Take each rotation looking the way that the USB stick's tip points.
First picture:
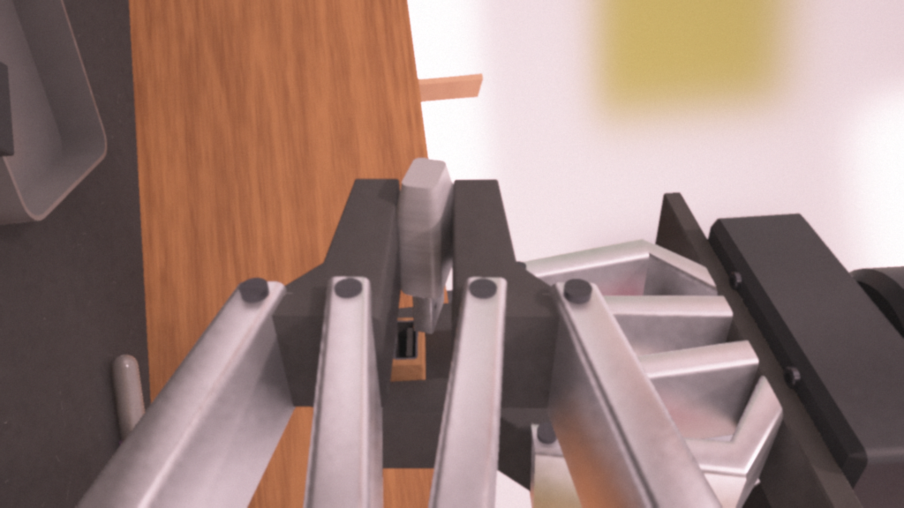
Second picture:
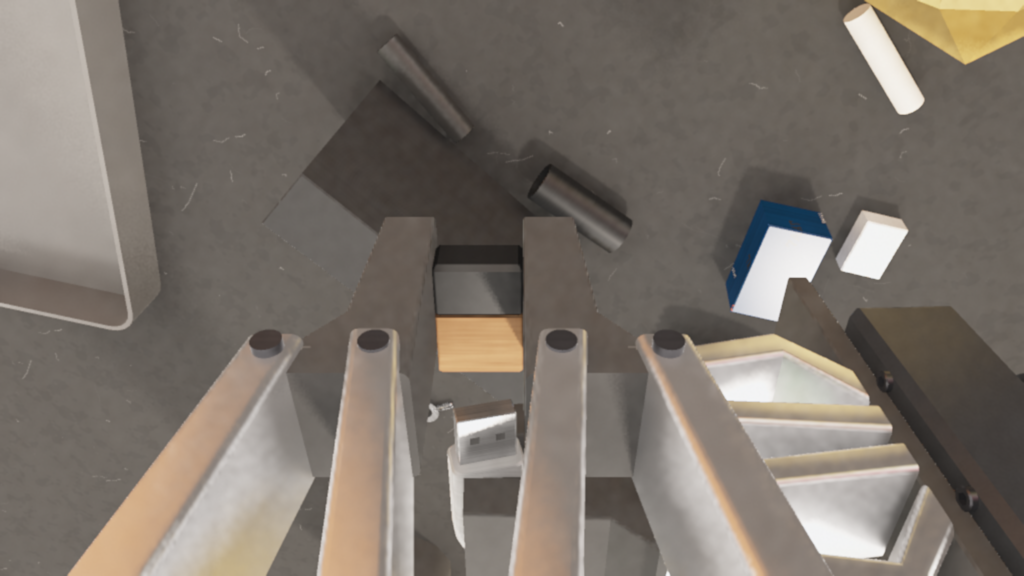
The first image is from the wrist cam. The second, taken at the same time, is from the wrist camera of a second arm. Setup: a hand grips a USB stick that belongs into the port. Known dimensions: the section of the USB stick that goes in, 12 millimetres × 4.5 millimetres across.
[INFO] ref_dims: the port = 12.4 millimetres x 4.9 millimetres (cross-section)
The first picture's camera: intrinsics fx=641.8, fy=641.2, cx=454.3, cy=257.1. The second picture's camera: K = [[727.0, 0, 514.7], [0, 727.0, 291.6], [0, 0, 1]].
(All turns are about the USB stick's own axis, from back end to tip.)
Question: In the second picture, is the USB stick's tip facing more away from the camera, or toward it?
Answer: Toward
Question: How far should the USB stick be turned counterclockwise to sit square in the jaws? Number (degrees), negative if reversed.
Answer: 12
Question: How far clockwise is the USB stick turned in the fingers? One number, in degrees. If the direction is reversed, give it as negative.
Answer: 12
